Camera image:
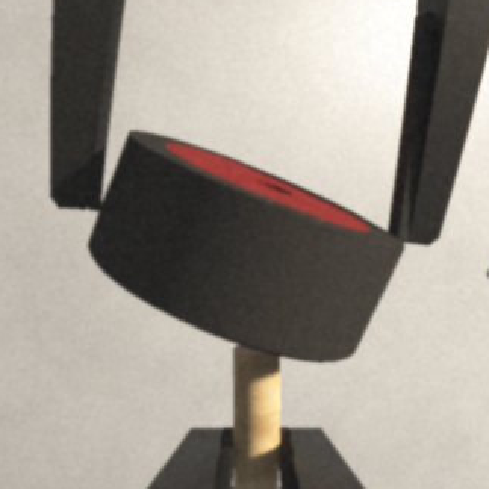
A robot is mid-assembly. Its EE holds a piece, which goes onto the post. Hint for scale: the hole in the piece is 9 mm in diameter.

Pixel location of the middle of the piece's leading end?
[223, 293]

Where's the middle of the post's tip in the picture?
[256, 348]

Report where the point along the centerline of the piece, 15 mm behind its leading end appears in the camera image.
[255, 216]

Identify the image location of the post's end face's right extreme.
[280, 348]

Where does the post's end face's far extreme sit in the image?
[256, 342]

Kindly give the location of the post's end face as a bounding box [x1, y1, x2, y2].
[232, 342, 280, 354]

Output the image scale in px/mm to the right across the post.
5.6

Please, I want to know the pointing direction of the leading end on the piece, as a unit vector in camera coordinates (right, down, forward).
[-0.38, 0.87, 0.32]

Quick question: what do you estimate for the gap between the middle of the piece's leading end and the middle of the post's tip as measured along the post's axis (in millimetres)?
10 mm

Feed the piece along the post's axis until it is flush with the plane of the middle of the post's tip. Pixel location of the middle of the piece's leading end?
[223, 346]

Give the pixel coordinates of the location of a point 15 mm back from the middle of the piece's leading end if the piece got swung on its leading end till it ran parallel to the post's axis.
[222, 209]

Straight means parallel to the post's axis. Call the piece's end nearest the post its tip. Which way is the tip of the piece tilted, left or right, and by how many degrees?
Left, 22 degrees

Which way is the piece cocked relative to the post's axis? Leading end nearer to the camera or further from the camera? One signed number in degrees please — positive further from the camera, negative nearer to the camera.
+5

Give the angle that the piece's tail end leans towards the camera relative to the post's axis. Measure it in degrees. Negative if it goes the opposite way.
+5

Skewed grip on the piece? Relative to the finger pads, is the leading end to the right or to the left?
Left

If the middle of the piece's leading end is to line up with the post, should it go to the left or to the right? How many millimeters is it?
Right, 6 mm

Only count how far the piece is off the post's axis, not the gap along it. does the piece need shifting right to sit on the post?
yes
